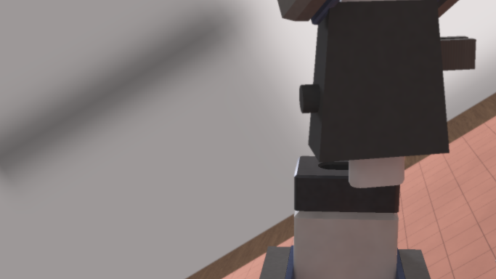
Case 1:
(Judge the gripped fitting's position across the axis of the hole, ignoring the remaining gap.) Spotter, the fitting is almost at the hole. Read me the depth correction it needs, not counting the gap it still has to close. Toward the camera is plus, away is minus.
-19.4 mm
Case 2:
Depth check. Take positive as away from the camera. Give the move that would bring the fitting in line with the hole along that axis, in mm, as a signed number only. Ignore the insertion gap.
+19.4
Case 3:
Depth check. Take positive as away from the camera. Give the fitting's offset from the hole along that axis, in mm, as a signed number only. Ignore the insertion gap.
-19.4
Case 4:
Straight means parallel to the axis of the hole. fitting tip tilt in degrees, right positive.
2
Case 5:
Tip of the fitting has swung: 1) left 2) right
2
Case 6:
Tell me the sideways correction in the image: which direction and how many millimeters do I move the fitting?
Left, 4.8 mm
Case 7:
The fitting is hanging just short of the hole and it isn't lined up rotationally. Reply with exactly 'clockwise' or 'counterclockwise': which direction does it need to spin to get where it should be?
clockwise
